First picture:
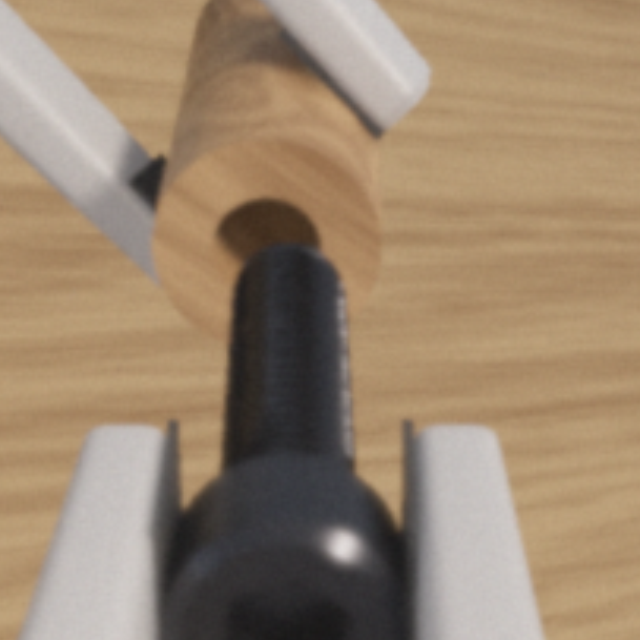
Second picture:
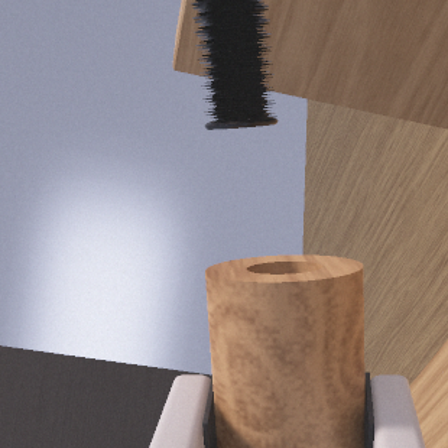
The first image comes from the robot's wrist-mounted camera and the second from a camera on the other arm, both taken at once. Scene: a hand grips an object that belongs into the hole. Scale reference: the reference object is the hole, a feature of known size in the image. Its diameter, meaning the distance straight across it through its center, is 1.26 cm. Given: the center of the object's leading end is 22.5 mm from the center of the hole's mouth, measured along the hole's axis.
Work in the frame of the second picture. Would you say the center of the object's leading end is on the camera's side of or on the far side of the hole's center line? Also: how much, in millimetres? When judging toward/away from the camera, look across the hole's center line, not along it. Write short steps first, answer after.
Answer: The second picture: tip at (241, 126), hole at (284, 267)
The first picture: tip at (289, 293), hole at (266, 248)
Let g be the gap along the axis, d the offset away from the second picture's camera, and s the offset to the right in the second picture
s ≈ -5.8 mm
In the second picture it looks 22.0 mm out along the axis: 0.99 g + 0.17 d = 22.0
In the first picture it looks 2.7 mm across the axis (right is positive): 0.81 d - 0.59 s = 2.7
Solving: g = 22.4 mm, d = -0.9 mm
Final answer: camera's side, 0.9 mm
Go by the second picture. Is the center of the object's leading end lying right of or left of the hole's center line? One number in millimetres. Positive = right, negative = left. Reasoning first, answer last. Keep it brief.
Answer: Tip at (241, 126), hole at (284, 267)
Gap along the axis ≈ 22.5 mm
Pushed straight in, it lands at (249, 269)
Its miss has a component of 35.1 px left
Scale that way ≈ 6.03 px/mm
Offset = 35.1 / 6.03 = 5.8 mm
Final answer: -5.8
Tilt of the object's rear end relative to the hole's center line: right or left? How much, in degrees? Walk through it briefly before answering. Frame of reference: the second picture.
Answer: Tip at (241, 126)
10 mm back along its center line: (235, 58)
If it were straight, that would be at (238, 58)
The difference has a component of 2.8 px left
At about 6.53 px/mm, that's 2.8 / 6.53 = 0.4 mm
Its rear end leans asin(0.4 / 10) = 2° that way, so its tip points right
Final answer: left, 2 degrees
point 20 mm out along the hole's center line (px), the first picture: (260, 326)
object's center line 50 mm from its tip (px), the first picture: (287, 535)
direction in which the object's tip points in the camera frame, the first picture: [0.00, -0.47, 0.88]
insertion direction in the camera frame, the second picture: [0.03, 0.94, 0.34]
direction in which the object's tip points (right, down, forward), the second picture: [0.07, 0.94, 0.35]
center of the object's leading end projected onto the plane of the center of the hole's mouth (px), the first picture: (294, 208)
